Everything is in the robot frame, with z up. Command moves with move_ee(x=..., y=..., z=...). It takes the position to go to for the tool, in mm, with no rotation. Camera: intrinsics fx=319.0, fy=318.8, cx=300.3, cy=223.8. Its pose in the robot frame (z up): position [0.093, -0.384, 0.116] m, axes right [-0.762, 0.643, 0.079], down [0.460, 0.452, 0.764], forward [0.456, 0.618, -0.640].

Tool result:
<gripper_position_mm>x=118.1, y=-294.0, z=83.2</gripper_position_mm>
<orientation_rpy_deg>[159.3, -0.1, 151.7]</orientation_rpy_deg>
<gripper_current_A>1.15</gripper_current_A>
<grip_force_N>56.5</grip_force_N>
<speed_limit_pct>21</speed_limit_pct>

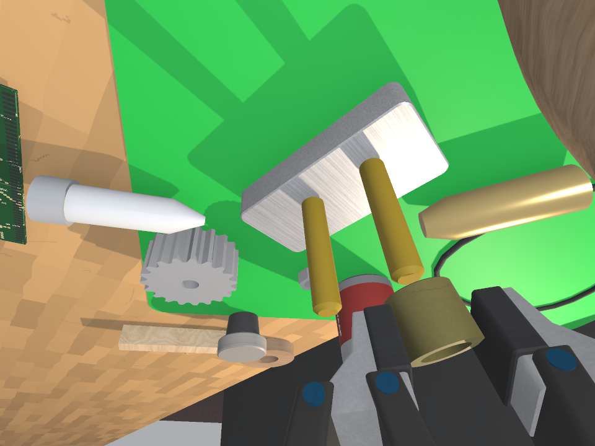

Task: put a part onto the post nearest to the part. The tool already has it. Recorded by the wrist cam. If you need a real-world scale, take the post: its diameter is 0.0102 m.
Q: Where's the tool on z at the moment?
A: 83.2
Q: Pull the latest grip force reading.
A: 56.5 N
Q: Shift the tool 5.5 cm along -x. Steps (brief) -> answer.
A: Now at x=118.1, y=-294.0, z=83.2
Move by x=-55.0, y=0.0, z=0.0
x: 118.1 - 55.0 = 63.1
y: -294.0 + 0.0 = -294.0
z: 83.2 + 0.0 = 83.2
Answer: move_ee(x=63.1, y=-294.0, z=83.2)
